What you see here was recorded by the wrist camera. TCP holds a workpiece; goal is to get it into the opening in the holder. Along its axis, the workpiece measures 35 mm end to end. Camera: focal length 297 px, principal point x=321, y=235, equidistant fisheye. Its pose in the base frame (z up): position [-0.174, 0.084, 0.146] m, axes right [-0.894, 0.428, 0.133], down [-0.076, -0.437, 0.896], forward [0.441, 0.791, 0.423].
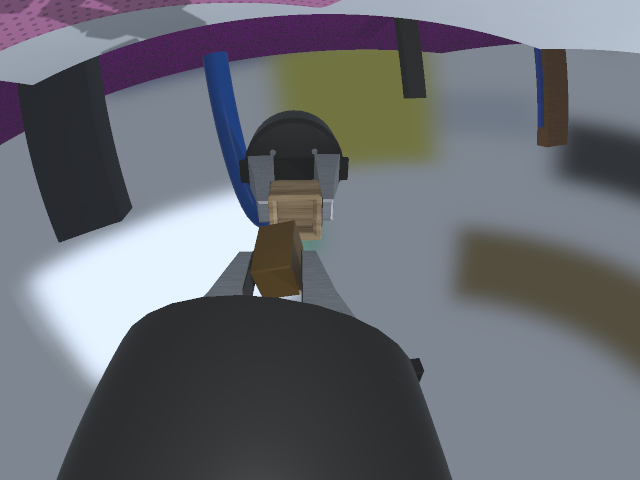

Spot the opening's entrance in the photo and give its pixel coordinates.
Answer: x=295, y=219
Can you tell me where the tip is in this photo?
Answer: x=282, y=236
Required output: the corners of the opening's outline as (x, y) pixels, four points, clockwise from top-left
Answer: x=276, y=203, x=313, y=202, x=313, y=234, x=278, y=234
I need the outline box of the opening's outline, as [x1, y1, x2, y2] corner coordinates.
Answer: [276, 202, 313, 234]
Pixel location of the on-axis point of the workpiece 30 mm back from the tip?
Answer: x=277, y=276
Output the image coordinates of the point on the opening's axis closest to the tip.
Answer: x=294, y=236
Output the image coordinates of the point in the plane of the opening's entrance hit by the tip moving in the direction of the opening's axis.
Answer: x=283, y=219
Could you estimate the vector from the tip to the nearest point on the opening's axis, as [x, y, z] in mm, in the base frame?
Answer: [-6.0, 3.3, 0.8]
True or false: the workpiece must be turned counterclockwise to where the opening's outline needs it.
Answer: False
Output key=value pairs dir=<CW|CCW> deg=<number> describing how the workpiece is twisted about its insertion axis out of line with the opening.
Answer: dir=CCW deg=13
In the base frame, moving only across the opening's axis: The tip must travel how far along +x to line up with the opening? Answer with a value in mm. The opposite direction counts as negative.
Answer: -6.0
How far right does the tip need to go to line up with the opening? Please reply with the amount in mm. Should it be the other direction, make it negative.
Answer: 6.9
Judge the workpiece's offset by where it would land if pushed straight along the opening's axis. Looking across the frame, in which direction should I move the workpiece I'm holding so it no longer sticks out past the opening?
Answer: To the right.
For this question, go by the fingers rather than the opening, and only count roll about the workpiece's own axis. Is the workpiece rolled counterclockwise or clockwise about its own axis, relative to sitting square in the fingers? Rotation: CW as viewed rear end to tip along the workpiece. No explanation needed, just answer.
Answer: Counterclockwise
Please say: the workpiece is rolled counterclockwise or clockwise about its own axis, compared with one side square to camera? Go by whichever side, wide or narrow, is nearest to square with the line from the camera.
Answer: Counterclockwise
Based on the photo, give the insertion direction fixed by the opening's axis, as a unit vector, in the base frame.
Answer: [0.47, 0.87, -0.14]
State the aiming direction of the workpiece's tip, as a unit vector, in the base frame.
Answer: [0.42, 0.88, -0.22]
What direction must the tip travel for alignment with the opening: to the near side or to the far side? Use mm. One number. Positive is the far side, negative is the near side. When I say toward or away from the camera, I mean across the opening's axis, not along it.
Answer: -0.8
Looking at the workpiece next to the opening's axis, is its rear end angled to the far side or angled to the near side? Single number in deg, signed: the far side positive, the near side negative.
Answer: 5
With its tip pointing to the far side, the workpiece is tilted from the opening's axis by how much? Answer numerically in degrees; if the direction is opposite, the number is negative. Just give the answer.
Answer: -5
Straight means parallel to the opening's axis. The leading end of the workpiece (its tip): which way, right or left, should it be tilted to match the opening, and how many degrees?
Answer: Left, 2°
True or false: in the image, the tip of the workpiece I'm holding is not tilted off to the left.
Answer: True
